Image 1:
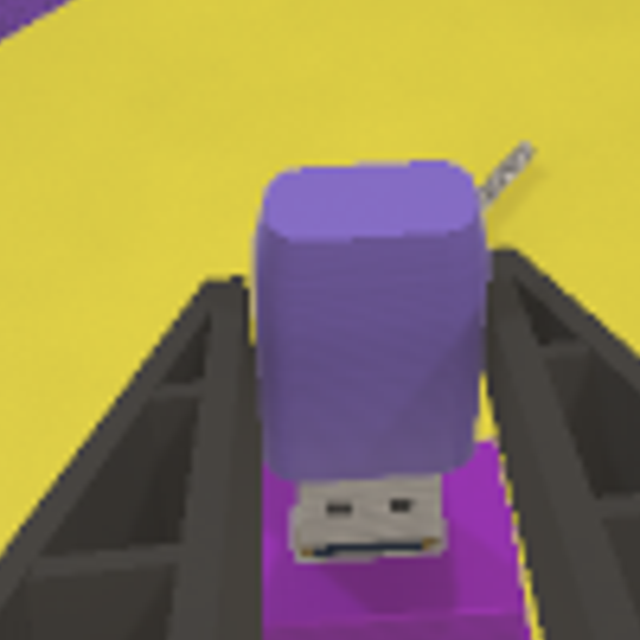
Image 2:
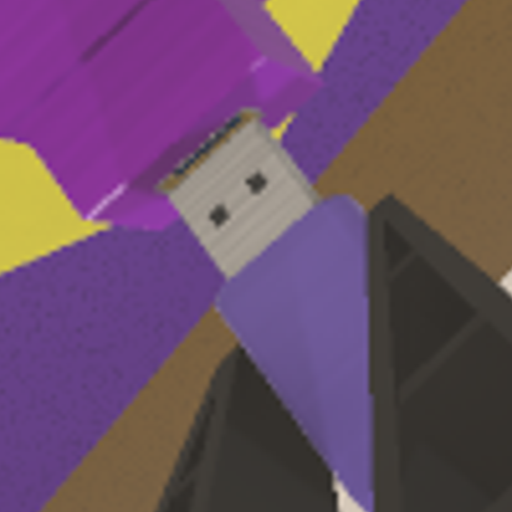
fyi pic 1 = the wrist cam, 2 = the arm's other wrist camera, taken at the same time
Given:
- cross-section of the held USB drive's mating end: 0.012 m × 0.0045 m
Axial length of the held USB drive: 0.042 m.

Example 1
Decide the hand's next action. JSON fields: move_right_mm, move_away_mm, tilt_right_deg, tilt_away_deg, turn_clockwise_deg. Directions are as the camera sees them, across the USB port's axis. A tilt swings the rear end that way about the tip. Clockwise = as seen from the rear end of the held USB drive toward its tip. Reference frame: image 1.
{"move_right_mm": 0.0, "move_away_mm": 0.0, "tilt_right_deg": 0, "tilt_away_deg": 0, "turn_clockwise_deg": 0}
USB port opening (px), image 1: (367, 529)
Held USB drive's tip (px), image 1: (367, 521)
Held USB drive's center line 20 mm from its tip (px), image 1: (369, 382)
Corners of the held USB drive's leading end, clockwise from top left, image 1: (297, 504), (433, 495), (439, 539), (300, 548)
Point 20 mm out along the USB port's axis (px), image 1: (367, 390)
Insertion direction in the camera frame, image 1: [0.01, 0.74, 0.68]
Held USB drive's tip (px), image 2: (215, 159)
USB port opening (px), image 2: (209, 151)
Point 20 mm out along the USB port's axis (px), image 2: (321, 301)
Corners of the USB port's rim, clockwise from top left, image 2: (157, 187), (243, 109), (261, 115), (177, 191)
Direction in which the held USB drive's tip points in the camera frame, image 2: [-0.58, -0.73, 0.36]
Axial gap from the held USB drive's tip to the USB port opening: 1 mm
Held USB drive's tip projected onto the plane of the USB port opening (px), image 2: (209, 151)
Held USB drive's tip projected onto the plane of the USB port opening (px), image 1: (367, 528)
